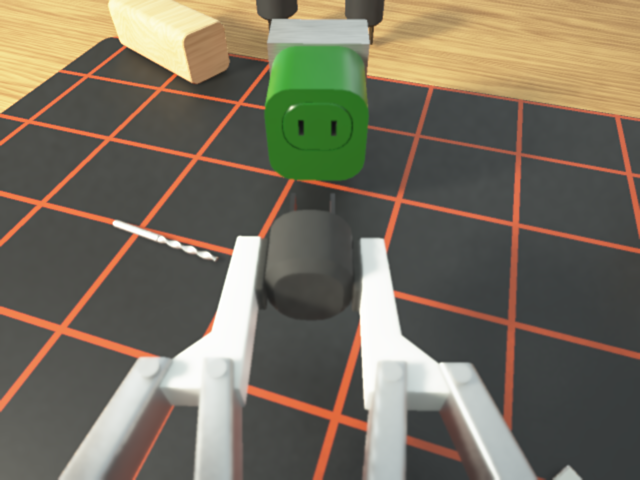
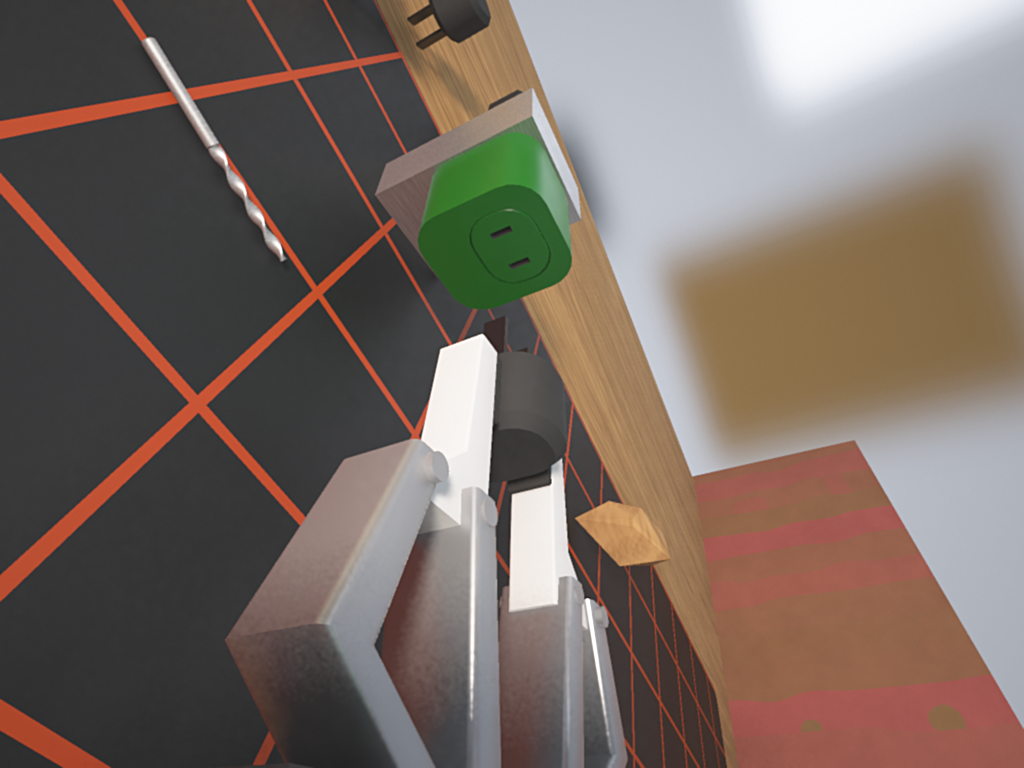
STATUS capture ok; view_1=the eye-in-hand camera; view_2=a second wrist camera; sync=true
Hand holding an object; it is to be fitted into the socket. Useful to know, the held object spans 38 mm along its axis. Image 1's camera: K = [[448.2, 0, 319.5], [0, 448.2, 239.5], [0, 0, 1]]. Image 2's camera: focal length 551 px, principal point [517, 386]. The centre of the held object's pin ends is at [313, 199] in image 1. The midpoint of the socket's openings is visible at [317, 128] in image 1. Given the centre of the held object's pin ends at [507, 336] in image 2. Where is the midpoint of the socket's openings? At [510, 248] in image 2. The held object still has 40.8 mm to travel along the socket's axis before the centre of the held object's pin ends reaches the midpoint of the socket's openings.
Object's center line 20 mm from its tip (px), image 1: [311, 246]
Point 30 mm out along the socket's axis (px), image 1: [315, 179]
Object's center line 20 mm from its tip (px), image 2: [505, 393]
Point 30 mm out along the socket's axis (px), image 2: [507, 311]
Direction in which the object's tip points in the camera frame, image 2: [0.02, -0.75, 0.66]
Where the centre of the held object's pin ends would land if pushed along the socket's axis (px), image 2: [511, 246]
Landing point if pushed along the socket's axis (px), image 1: [316, 126]

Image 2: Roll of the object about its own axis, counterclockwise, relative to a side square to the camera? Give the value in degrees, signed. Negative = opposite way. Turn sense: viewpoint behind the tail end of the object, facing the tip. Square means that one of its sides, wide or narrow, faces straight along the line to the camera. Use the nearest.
29

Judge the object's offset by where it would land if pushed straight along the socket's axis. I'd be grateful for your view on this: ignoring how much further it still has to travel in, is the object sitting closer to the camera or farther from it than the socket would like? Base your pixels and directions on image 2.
closer

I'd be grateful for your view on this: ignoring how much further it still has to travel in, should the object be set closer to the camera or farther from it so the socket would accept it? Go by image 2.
farther

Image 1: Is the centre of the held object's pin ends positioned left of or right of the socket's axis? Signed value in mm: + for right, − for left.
-0.5

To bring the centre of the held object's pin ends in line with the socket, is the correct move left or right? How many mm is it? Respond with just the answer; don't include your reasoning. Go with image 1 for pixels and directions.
0.5 mm right
